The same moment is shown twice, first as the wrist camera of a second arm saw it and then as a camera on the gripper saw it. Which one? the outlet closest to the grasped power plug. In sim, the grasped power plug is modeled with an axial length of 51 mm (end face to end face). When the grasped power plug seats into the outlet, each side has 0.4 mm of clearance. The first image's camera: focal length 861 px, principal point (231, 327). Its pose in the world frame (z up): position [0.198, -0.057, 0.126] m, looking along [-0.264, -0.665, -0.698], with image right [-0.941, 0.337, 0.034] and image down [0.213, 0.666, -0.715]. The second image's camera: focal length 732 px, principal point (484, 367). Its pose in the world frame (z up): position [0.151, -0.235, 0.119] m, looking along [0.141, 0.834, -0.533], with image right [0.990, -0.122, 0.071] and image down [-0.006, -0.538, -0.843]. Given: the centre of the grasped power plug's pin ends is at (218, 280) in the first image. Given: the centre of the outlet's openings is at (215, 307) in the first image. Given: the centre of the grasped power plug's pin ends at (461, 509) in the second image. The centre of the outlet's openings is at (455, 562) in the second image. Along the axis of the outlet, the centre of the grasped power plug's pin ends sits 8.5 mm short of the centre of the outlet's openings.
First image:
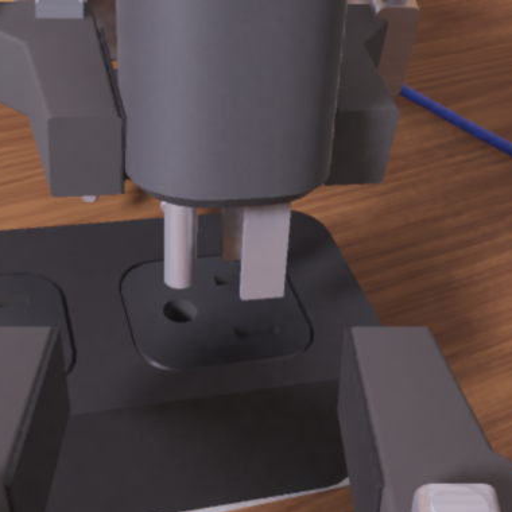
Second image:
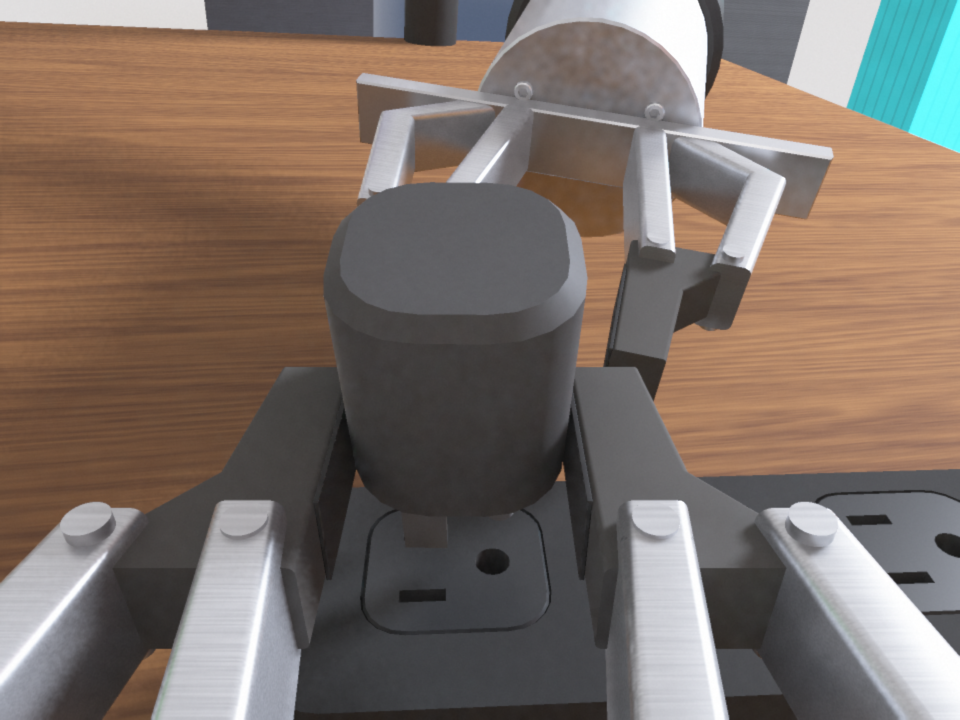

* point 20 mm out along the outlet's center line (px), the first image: (227, 205)
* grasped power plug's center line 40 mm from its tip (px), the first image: (228, 6)
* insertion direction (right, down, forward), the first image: [-0.10, 0.72, 0.68]
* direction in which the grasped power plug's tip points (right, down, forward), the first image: [-0.04, 0.86, 0.52]
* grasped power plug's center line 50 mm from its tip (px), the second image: (456, 247)
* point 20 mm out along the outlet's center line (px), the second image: (452, 465)
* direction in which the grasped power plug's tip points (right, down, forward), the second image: [-0.01, 0.71, 0.71]
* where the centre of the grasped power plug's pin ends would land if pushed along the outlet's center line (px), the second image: (462, 547)
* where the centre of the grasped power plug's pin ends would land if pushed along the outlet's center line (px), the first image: (213, 321)
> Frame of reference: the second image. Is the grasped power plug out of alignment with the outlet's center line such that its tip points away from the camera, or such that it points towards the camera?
away
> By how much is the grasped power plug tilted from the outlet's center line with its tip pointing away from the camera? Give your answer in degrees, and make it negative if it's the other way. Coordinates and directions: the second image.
13
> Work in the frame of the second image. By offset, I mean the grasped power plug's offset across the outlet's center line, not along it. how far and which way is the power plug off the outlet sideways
1.2 mm right
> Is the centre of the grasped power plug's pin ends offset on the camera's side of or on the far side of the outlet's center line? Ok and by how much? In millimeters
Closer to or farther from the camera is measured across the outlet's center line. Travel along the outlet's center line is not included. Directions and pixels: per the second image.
far side, 3.2 mm
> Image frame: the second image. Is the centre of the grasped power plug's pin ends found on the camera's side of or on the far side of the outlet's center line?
far side
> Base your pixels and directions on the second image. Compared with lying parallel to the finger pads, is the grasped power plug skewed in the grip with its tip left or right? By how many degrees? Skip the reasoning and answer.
left, 1°
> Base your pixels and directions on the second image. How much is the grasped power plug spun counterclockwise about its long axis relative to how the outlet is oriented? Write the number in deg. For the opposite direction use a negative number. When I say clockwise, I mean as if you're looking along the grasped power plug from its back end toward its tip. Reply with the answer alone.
-3
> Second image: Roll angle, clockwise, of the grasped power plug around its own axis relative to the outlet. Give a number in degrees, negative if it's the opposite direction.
3
